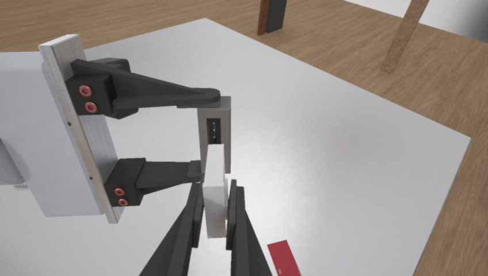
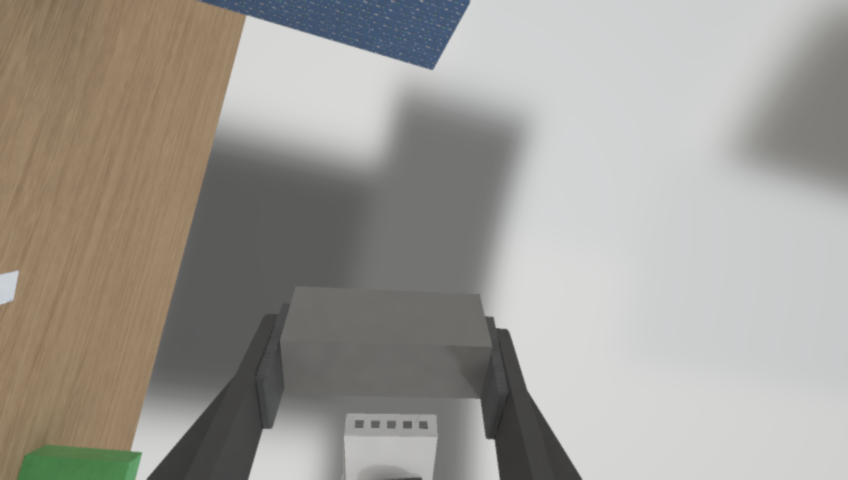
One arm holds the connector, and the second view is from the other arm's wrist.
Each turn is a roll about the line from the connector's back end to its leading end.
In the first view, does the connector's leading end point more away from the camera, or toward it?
away
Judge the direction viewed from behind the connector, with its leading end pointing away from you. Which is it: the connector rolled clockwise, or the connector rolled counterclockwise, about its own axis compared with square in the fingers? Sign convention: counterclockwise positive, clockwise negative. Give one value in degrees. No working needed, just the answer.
7
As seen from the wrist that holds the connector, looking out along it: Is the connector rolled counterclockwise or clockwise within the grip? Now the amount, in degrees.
counterclockwise, 7°
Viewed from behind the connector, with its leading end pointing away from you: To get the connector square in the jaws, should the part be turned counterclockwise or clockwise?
clockwise
